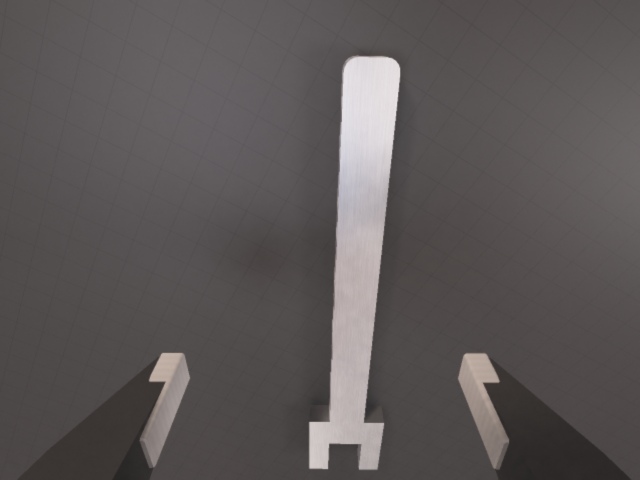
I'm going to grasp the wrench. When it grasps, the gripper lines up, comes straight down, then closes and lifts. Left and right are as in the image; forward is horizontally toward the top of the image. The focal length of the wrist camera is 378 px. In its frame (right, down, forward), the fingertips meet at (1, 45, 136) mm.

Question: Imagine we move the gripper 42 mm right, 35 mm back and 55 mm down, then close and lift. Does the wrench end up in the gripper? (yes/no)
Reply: yes

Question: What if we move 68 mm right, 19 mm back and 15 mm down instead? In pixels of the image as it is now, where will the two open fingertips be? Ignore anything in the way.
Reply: (367, 372) and (603, 373)

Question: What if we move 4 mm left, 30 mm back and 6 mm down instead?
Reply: (194, 406) and (432, 407)

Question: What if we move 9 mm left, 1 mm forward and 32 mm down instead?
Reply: (189, 307) and (416, 307)

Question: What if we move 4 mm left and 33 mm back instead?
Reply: (192, 425) and (436, 426)
